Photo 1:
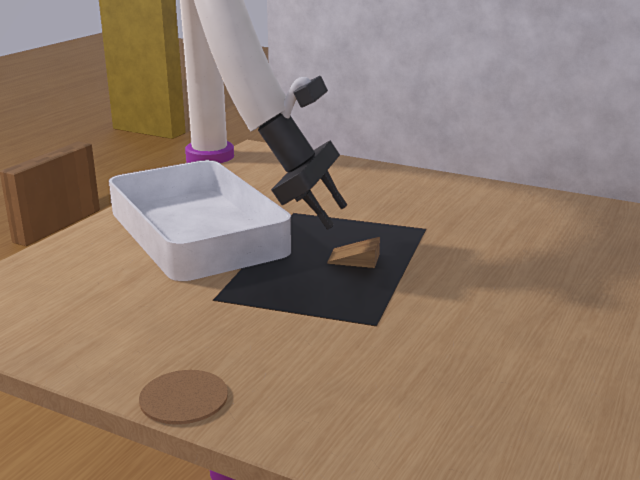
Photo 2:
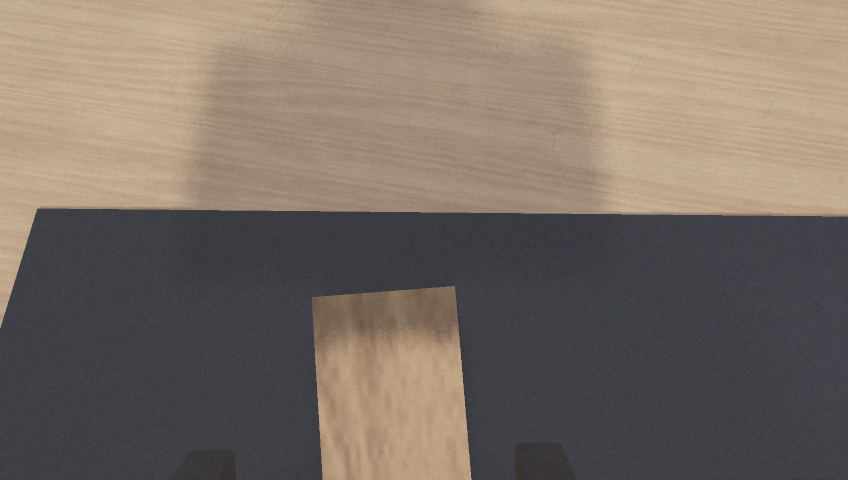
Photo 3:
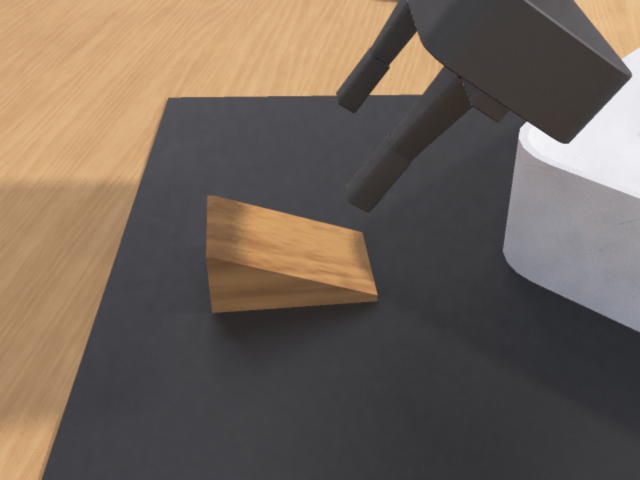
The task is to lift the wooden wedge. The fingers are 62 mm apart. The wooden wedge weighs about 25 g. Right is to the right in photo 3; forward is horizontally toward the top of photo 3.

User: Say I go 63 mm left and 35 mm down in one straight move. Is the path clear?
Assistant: Yes
